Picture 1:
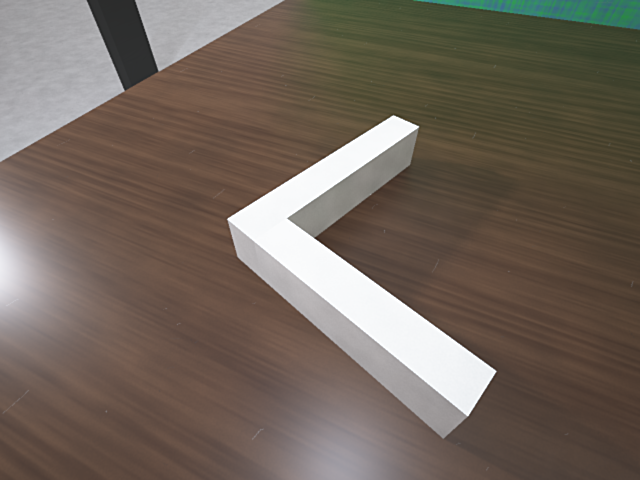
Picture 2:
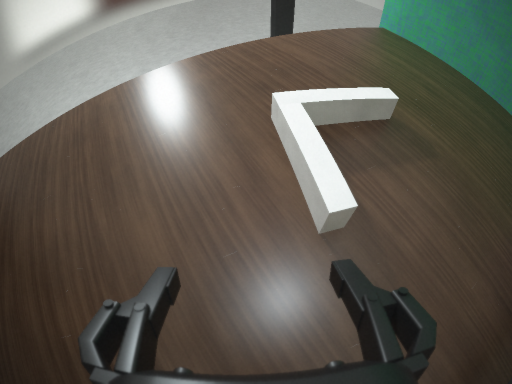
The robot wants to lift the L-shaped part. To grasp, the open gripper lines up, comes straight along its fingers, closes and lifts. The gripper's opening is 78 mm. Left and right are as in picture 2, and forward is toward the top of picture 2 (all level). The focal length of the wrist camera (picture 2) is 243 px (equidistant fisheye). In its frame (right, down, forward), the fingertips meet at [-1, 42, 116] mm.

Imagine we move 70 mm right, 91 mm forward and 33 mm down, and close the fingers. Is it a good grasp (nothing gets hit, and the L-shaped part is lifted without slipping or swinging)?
Yes.

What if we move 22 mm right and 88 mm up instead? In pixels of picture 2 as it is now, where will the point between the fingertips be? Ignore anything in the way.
[363, 152]

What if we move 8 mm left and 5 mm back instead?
[238, 286]

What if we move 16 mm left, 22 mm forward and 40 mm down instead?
[232, 260]

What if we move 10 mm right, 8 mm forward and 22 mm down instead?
[272, 272]

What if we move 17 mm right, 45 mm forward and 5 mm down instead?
[283, 204]

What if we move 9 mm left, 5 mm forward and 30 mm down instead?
[241, 280]

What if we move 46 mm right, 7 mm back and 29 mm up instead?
[367, 269]

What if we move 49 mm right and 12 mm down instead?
[341, 277]
